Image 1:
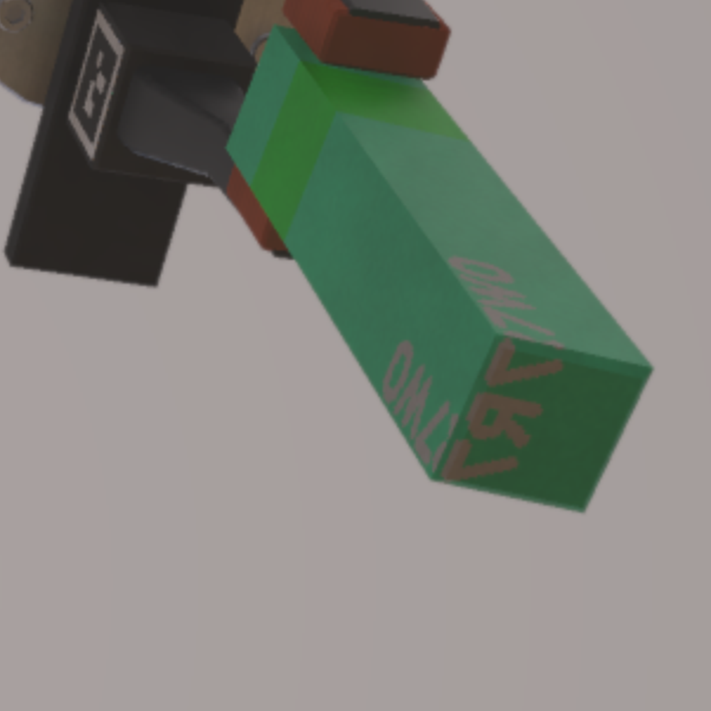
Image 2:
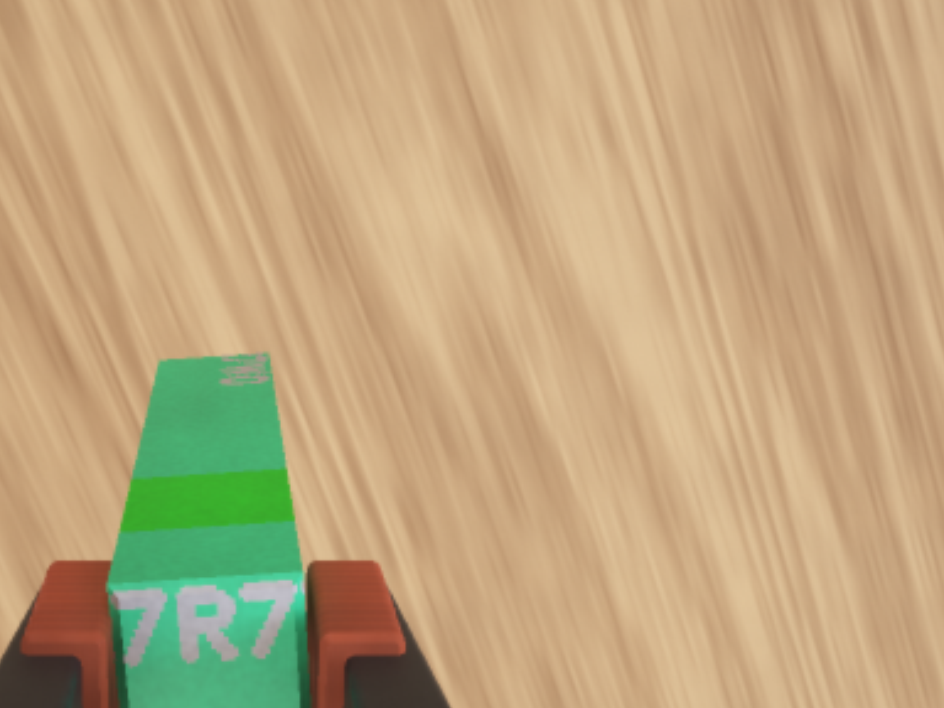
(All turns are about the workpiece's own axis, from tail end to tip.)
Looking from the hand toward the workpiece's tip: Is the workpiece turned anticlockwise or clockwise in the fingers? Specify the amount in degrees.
4 degrees anticlockwise
